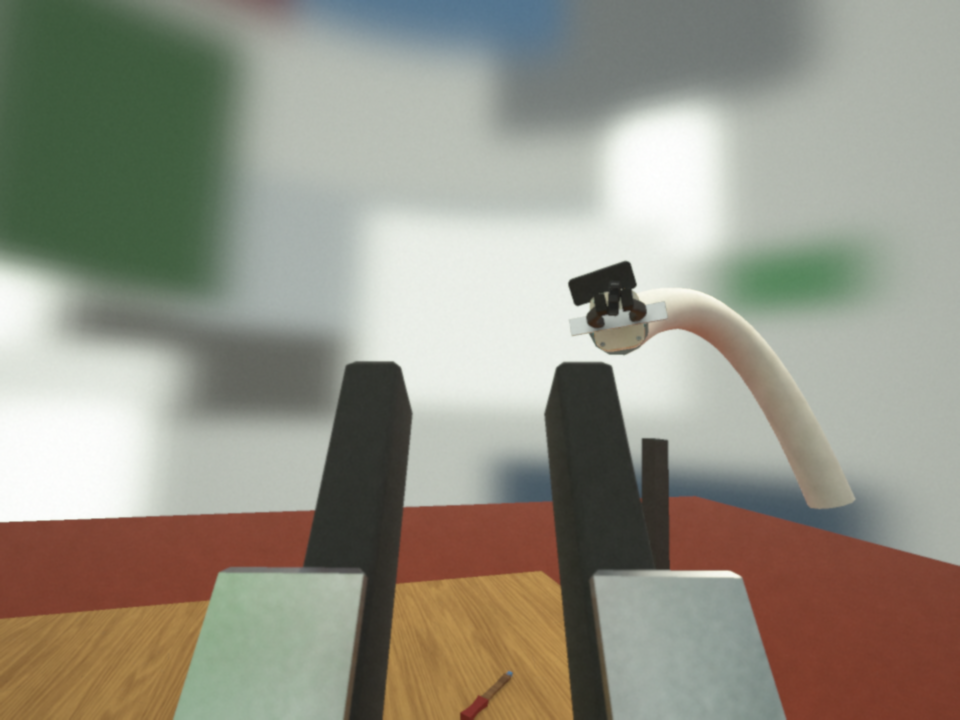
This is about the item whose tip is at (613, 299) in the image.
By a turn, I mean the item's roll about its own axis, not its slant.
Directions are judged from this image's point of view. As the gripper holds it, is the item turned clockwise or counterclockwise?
Clockwise
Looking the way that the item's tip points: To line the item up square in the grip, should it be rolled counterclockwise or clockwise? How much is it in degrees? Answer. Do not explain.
13 degrees clockwise
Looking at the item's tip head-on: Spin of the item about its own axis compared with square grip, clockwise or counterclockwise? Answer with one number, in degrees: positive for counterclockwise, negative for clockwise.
-13
